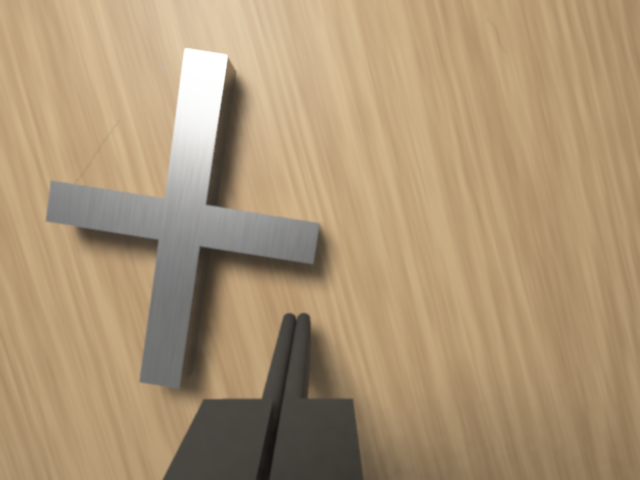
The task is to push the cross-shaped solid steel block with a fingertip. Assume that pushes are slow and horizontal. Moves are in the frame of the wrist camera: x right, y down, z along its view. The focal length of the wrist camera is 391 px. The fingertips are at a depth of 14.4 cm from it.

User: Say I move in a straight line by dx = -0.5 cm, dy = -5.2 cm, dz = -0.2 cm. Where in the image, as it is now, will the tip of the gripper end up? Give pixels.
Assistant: [284, 190]

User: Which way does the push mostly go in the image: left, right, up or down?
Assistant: up

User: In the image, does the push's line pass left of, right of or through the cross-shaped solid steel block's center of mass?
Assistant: Right of it

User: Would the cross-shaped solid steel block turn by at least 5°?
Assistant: Yes

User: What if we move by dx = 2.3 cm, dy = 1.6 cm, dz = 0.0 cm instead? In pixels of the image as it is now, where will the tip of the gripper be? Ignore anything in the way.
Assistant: [360, 376]

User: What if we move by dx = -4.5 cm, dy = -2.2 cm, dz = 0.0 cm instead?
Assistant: [175, 273]

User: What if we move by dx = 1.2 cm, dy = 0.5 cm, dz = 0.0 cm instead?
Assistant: [328, 347]

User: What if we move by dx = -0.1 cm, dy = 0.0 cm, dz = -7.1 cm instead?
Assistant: [269, 423]
